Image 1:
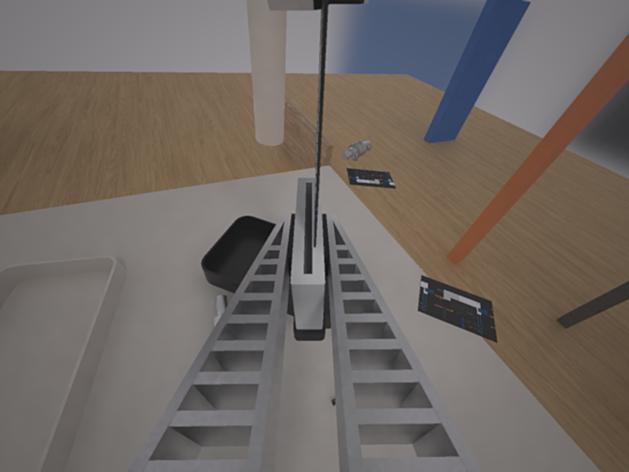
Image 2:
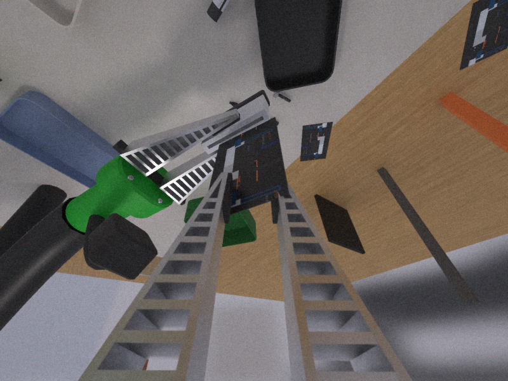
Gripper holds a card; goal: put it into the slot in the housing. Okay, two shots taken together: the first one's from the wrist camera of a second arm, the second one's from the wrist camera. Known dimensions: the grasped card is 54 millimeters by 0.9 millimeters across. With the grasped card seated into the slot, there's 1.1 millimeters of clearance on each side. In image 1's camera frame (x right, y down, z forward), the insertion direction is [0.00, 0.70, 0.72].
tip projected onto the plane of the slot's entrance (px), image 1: [315, 204]
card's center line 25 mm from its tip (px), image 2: [244, 148]
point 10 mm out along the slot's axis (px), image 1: [308, 200]
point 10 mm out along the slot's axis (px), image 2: [233, 139]
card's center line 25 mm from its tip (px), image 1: [317, 150]
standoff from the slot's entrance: 1.4 mm
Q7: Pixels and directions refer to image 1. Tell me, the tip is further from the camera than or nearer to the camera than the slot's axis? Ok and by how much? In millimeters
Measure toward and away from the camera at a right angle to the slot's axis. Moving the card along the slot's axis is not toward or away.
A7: further, 9.9 mm
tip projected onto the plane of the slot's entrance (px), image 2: [245, 131]
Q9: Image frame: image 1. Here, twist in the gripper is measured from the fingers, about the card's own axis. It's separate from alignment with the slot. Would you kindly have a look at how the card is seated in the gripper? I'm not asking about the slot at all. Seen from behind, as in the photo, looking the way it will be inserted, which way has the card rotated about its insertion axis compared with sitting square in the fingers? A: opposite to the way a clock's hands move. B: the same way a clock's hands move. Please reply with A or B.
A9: A
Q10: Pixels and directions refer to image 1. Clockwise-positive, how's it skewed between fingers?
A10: -28°
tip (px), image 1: [315, 202]
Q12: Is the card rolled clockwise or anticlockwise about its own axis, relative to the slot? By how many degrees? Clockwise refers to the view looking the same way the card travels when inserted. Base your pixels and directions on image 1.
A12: clockwise, 1°
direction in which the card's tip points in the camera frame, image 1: [-0.03, 0.69, 0.73]
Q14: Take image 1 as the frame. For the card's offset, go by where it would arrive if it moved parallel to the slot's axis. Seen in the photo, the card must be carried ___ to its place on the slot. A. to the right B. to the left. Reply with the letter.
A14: B
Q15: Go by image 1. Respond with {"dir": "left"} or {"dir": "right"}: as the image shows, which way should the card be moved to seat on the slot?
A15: {"dir": "left"}
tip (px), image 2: [245, 131]
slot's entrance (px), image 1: [308, 219]
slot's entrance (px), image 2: [234, 133]
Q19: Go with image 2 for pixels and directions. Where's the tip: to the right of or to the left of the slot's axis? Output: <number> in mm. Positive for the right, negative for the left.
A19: 9.7
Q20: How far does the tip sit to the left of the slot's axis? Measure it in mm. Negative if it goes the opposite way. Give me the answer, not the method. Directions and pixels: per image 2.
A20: -9.7
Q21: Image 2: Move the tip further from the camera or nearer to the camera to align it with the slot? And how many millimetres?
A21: further, 3.7 mm
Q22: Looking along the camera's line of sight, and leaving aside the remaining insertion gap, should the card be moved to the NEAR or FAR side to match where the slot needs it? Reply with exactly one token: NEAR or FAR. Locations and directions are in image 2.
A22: FAR
